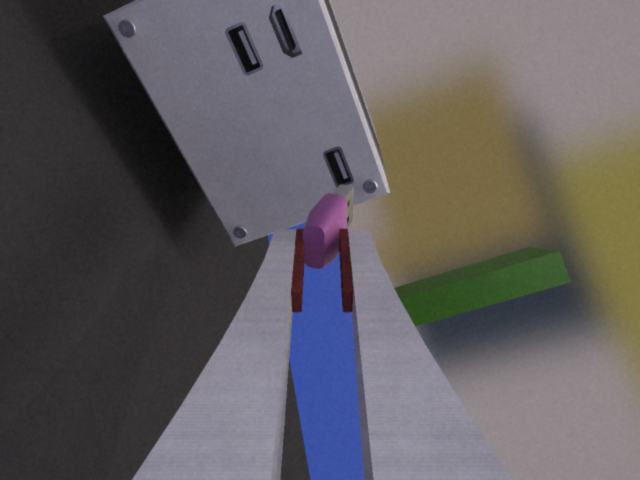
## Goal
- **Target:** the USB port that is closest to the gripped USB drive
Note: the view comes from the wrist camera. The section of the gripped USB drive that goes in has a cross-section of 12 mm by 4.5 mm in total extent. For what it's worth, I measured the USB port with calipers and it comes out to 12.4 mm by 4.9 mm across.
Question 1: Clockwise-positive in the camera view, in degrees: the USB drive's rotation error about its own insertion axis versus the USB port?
22°

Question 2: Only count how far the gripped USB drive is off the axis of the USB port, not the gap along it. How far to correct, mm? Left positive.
1.8 mm

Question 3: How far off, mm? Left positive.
-1.8 mm

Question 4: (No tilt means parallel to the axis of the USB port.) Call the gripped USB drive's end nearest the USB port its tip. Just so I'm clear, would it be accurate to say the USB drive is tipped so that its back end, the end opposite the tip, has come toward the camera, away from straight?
Yes

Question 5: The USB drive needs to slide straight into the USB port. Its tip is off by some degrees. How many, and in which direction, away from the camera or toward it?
3 degrees, away from the camera.

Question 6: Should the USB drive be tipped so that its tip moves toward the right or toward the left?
Its tip should move toward the left.

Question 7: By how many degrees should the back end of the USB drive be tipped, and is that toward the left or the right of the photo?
18°, toward the right.

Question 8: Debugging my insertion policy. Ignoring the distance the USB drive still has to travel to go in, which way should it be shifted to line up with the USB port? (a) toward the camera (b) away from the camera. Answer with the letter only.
a
